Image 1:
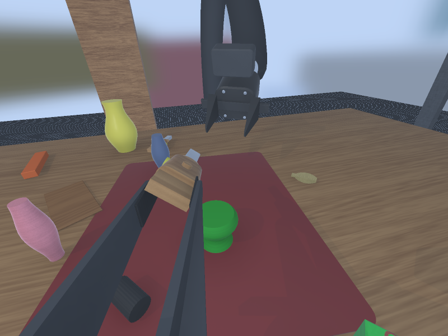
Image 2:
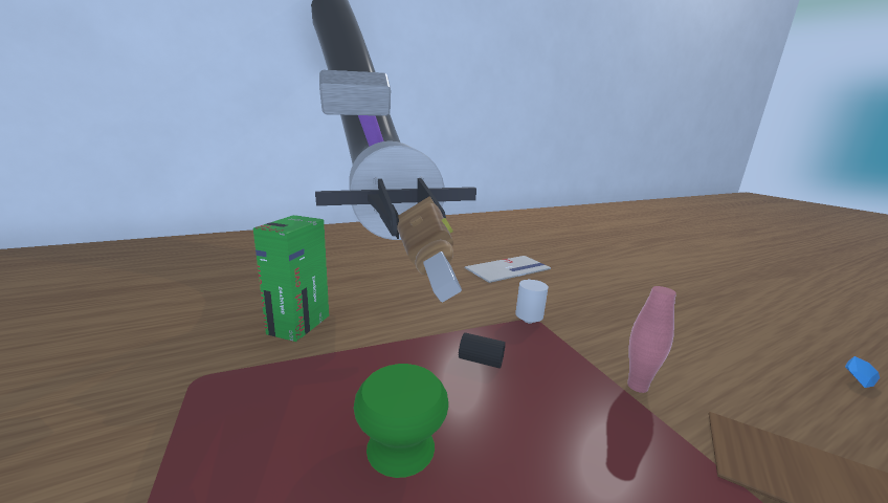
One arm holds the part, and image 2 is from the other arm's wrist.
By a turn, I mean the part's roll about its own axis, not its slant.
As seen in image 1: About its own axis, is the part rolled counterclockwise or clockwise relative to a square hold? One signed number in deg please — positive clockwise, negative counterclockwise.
32
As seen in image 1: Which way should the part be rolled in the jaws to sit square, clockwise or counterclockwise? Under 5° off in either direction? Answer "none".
counterclockwise
